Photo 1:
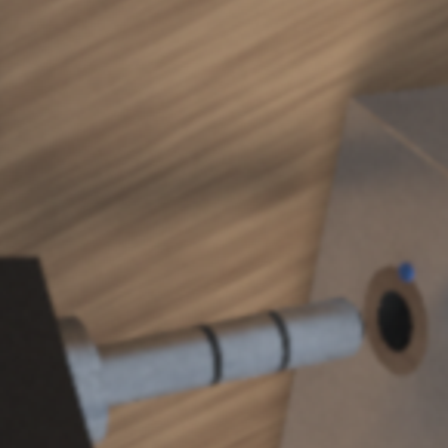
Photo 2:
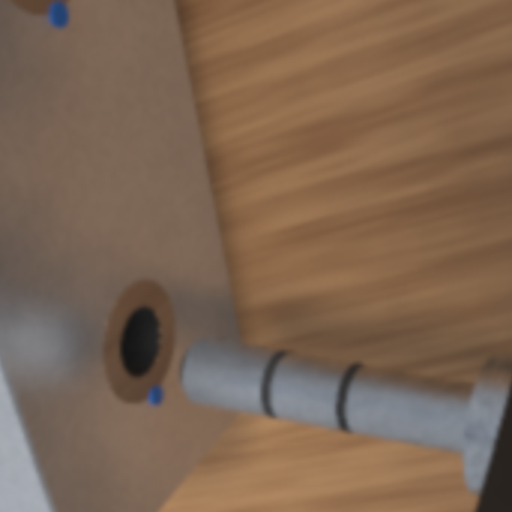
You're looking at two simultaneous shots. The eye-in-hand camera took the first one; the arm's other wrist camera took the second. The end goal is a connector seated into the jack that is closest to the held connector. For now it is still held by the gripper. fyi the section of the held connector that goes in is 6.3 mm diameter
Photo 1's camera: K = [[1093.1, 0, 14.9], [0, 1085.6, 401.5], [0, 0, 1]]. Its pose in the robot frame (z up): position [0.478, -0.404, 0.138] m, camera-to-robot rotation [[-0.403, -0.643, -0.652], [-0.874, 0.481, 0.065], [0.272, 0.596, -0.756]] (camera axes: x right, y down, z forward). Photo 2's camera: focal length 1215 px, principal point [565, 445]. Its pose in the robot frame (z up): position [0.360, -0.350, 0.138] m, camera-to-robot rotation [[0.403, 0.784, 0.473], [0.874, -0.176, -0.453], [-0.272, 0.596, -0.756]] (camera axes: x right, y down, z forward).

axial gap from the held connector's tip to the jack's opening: 5.9 mm
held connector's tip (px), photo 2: [193, 368]
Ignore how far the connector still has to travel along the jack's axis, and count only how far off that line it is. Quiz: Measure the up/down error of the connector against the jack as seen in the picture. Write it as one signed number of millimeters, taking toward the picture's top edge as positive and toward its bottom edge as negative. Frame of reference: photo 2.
-1.6 mm
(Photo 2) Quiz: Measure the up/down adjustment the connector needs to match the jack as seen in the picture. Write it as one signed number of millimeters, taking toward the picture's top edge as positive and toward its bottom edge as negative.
+1.6 mm
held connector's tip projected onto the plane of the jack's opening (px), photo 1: [402, 316]
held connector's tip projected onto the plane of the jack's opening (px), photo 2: [138, 359]
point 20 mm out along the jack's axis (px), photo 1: [222, 350]
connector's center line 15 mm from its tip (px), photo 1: [222, 351]
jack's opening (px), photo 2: [140, 342]
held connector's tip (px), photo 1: [352, 324]
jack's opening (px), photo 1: [394, 321]
